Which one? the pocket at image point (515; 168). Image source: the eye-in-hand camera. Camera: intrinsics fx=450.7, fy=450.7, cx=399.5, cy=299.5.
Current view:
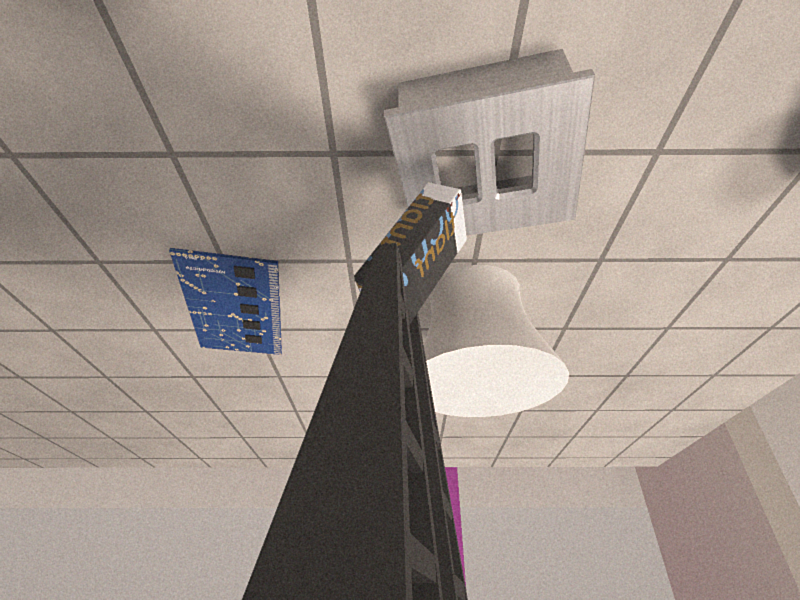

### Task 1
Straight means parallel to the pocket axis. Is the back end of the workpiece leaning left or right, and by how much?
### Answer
Left, 31°
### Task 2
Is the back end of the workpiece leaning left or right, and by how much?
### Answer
Left, 31°
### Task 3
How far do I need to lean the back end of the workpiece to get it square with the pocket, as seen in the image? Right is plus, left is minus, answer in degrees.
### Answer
31°
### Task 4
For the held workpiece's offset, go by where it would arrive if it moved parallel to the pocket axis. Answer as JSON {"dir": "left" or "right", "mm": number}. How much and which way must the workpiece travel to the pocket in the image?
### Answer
{"dir": "right", "mm": 20.1}
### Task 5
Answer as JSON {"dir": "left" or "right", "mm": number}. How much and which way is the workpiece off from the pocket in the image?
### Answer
{"dir": "left", "mm": 20.1}
